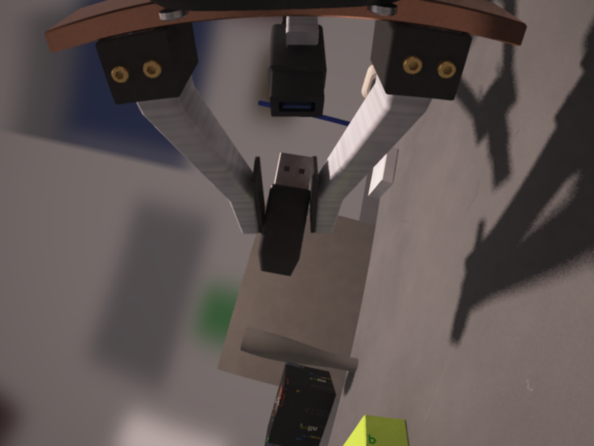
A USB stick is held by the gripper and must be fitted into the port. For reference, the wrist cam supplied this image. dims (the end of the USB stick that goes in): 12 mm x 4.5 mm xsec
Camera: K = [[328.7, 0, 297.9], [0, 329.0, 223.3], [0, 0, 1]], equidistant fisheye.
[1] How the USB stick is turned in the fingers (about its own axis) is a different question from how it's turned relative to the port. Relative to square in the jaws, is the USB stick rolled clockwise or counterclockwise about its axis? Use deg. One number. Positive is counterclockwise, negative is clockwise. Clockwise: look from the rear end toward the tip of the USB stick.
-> 2

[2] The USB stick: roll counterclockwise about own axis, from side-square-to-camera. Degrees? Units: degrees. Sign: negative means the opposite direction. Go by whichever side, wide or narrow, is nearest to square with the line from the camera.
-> 4

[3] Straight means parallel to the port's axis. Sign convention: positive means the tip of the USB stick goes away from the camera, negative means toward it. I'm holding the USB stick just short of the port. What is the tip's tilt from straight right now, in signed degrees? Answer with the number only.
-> -17

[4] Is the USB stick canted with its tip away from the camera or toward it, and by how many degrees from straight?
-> Tip toward the camera, 17°

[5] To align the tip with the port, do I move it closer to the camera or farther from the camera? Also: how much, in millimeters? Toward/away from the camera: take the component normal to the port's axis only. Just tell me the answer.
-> 13 mm closer

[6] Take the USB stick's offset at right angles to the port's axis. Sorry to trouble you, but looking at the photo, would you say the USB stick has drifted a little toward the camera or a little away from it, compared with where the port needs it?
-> away

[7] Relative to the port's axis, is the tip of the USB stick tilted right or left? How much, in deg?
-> 10° right
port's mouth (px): x=297, y=106
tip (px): x=297, y=156
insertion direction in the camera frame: [0.00, -0.93, 0.37]
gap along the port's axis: 12 mm
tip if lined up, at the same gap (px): x=297, y=134
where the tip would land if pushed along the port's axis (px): x=297, y=129
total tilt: 20°
